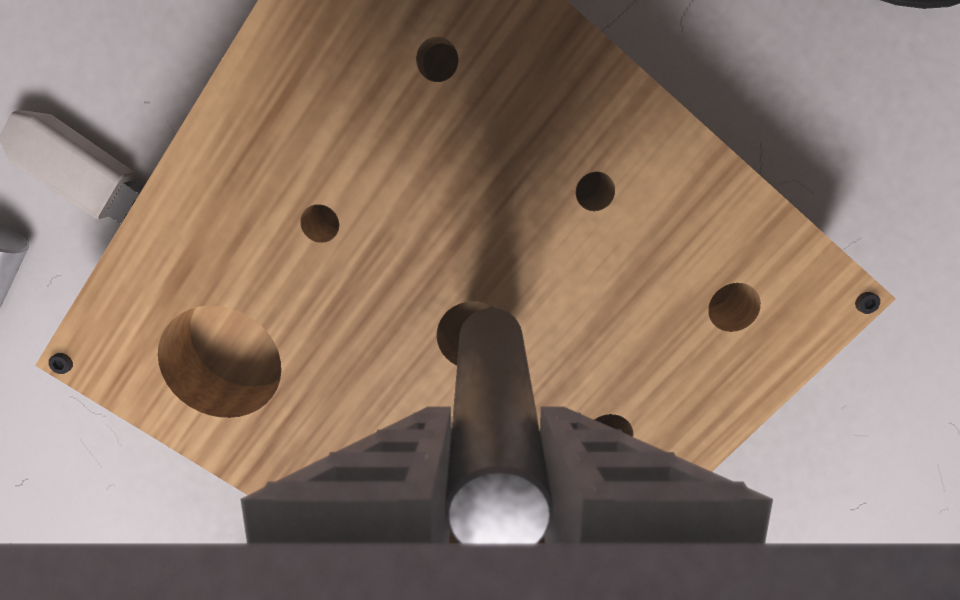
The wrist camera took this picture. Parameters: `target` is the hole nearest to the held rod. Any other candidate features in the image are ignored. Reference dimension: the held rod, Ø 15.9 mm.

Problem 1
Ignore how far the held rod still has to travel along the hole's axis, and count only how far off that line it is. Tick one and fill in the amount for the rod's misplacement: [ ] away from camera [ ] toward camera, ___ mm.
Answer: Toward camera, 4 mm
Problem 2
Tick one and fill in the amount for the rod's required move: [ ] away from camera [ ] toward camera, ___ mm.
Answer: Away from camera, 4 mm
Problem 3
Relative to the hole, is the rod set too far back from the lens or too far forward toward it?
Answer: Too far forward toward the lens, 4 mm.
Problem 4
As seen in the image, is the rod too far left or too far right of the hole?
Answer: Too far right
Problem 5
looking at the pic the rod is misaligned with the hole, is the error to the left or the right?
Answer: to the right
